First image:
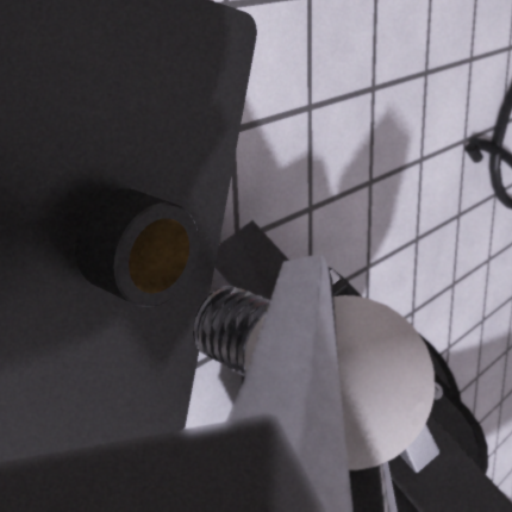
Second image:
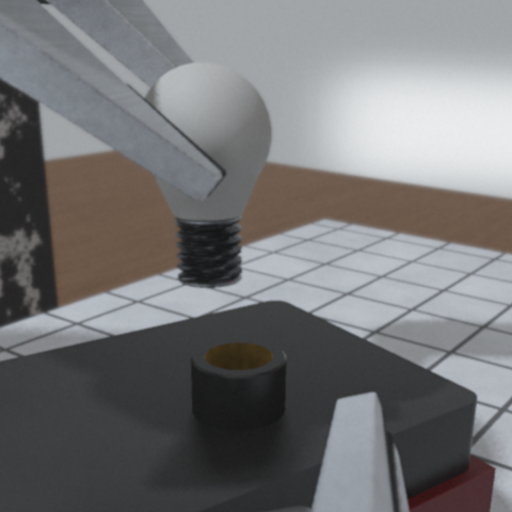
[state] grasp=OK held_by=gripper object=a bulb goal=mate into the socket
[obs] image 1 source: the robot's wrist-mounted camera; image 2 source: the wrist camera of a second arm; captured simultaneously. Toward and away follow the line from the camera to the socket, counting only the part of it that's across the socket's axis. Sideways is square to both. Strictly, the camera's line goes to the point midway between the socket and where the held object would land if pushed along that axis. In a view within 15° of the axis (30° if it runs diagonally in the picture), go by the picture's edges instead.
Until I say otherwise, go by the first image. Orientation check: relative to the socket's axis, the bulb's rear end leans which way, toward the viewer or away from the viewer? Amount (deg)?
3° toward
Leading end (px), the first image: (220, 320)
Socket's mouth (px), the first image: (160, 256)
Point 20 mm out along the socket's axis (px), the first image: (244, 291)
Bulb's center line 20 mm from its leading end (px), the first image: (315, 365)
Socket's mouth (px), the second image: (238, 355)
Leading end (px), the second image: (210, 279)
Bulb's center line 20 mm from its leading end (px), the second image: (206, 168)
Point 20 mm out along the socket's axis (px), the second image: (238, 256)
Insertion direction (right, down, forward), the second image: [-0.04, 0.93, 0.36]
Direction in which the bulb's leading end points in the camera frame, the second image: [-0.01, 0.95, 0.31]
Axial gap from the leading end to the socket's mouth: 16.4 mm
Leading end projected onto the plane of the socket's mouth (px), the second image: (211, 362)
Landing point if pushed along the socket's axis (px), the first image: (153, 289)
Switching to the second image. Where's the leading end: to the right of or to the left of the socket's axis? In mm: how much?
5.2 mm left
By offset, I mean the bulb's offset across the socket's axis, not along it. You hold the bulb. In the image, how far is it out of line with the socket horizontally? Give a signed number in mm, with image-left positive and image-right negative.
+5.2 mm
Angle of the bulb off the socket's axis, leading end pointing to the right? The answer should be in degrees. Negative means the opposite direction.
1
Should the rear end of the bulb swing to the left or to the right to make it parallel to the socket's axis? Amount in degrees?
1° right
